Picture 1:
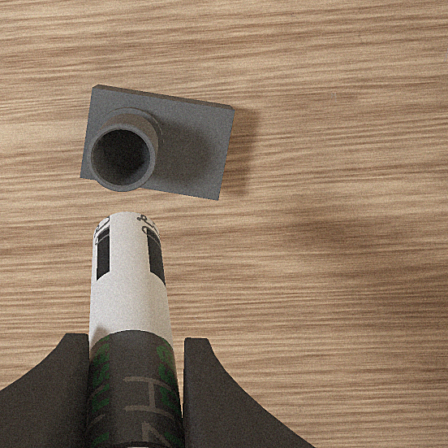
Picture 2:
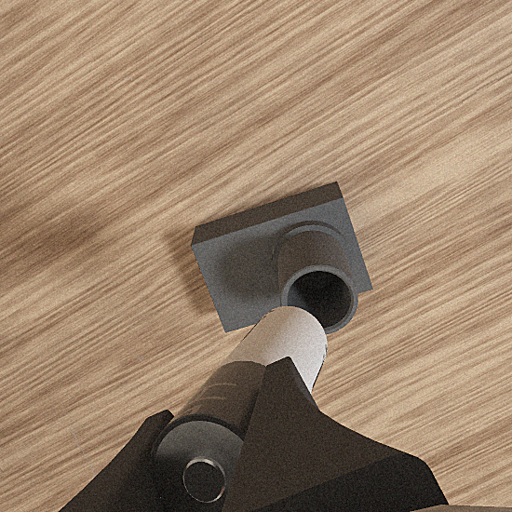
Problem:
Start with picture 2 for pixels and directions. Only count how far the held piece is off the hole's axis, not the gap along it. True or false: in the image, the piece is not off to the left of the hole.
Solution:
False
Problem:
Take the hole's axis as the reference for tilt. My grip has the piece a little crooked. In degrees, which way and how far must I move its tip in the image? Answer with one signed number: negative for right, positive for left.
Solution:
11°
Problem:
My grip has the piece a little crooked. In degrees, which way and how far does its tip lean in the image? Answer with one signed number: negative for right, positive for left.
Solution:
-11°
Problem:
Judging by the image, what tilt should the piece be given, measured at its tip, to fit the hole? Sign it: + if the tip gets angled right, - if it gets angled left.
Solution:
-11°
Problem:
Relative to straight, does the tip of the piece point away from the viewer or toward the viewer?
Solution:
away
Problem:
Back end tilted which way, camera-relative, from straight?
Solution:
Toward the camera.
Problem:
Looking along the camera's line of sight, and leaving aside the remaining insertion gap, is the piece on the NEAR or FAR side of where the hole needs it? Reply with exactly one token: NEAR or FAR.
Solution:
NEAR
